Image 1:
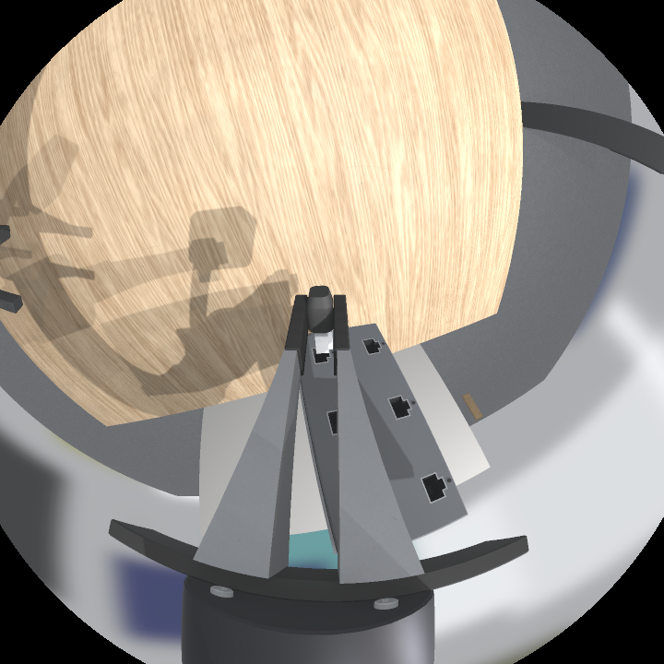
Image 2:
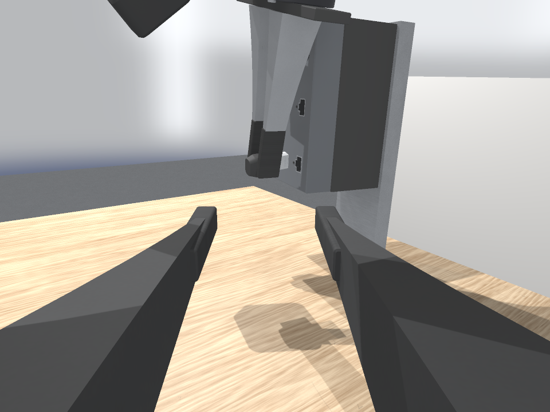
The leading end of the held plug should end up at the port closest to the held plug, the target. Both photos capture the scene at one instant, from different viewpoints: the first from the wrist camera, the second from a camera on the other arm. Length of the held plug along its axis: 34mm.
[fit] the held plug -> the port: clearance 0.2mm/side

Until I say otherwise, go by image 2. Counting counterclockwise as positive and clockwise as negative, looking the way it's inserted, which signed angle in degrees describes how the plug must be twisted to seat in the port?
13°
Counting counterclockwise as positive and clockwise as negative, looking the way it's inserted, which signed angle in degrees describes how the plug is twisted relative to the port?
-13°
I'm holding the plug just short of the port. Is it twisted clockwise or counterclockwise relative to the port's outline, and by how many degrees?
Clockwise, 13 degrees.
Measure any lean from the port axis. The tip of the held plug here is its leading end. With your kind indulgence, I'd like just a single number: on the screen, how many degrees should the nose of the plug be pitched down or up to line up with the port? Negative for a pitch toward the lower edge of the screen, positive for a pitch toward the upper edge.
-7°
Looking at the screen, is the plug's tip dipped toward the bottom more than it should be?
No
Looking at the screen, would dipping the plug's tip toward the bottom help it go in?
Yes
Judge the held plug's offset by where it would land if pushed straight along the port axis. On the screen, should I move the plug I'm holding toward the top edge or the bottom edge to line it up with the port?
bottom
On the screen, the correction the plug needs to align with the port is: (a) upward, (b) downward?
(b) downward
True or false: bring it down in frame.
True
